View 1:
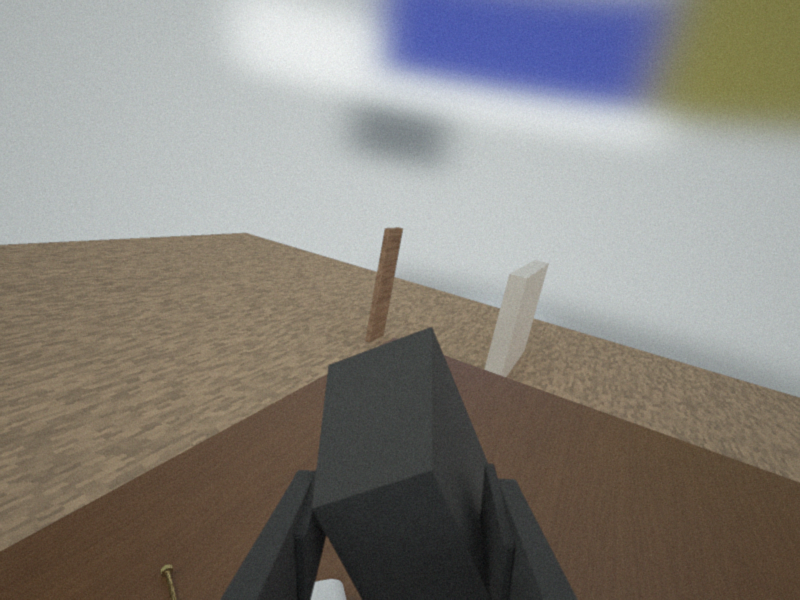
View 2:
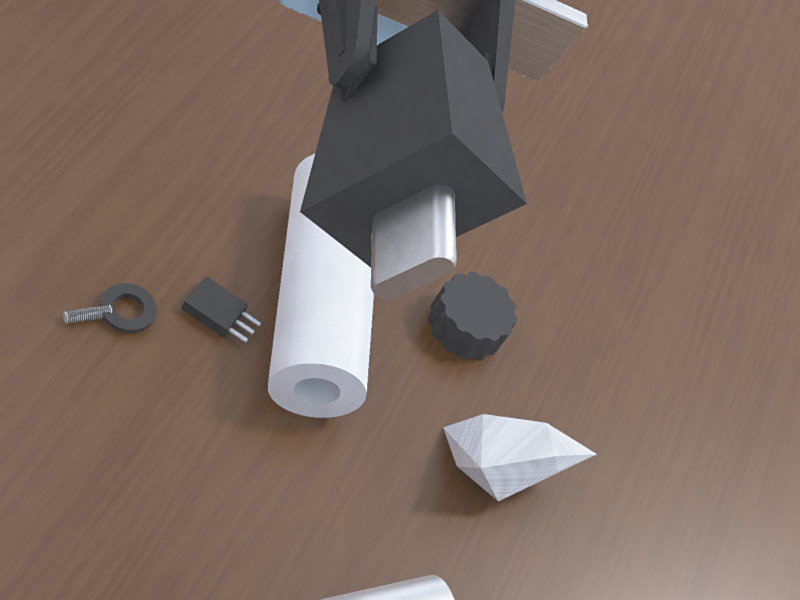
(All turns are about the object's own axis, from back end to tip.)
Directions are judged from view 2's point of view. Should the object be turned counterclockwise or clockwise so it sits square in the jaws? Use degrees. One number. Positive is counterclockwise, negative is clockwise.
23.6
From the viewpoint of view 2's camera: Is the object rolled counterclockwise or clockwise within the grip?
Clockwise
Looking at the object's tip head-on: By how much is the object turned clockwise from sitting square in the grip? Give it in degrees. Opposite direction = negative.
23.6
